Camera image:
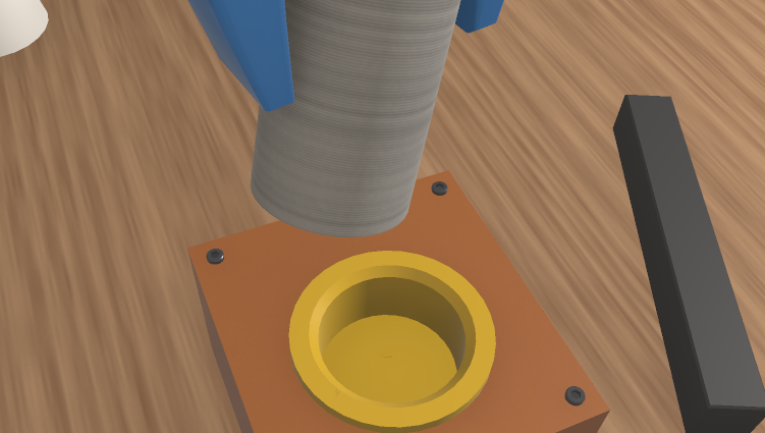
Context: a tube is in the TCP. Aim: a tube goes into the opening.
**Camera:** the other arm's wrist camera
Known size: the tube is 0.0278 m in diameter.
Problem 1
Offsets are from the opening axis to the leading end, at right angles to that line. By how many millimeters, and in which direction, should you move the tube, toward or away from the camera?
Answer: 1.4 mm away from the camera

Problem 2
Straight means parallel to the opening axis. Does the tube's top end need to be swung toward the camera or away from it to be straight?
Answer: The top end needs to be swung toward the camera.

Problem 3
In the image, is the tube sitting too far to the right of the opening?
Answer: No

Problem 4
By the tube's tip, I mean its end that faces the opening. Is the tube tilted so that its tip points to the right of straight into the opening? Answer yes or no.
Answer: no

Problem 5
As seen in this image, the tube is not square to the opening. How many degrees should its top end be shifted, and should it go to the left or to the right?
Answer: 8.3 degrees, to the left

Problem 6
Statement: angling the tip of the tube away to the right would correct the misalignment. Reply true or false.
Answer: true
